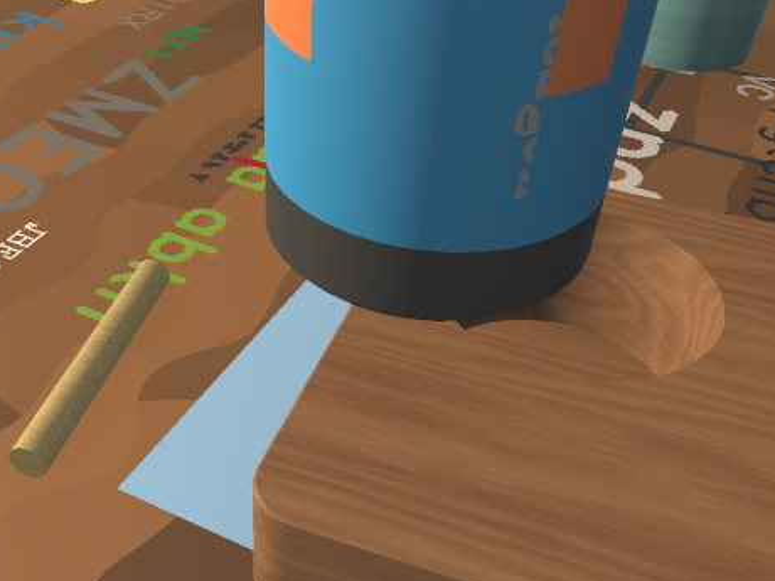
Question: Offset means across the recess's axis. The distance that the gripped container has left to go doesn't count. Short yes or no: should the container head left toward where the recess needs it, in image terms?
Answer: No
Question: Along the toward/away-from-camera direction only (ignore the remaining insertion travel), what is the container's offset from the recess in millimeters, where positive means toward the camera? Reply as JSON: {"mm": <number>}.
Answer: {"mm": 26}
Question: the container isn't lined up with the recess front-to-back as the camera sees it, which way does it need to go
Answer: back, away from the camera
